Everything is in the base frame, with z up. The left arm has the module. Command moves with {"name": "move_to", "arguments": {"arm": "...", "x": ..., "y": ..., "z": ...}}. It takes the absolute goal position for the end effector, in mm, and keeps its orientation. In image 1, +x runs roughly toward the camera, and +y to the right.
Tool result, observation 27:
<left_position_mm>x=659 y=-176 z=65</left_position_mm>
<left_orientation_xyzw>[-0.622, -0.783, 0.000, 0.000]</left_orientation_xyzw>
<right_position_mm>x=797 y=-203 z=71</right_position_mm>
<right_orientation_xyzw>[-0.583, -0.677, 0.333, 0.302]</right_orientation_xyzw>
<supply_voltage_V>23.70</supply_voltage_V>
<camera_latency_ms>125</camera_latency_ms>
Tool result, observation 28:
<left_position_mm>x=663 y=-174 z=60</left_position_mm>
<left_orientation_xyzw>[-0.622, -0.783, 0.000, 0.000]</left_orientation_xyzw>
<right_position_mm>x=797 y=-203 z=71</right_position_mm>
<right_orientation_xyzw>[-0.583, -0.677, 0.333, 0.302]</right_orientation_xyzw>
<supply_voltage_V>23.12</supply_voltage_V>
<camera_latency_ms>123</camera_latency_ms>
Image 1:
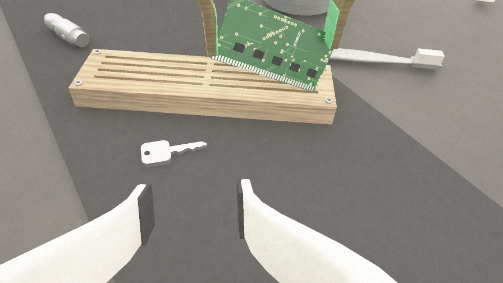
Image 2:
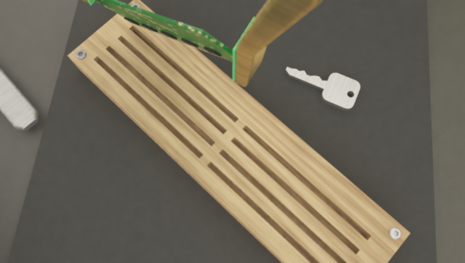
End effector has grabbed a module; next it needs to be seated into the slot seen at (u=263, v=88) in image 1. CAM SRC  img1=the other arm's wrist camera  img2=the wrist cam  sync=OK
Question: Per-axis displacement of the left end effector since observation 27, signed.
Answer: x=4 y=2 z=-5

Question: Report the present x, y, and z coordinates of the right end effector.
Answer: x=797 y=-203 z=71

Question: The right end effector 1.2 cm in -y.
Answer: {"name": "move_to", "arguments": {"arm": "right", "x": 797, "y": -215, "z": 71}}

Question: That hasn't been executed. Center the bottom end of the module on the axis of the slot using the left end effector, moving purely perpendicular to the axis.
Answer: {"name": "move_to", "arguments": {"arm": "left", "x": 654, "y": -174, "z": 60}}
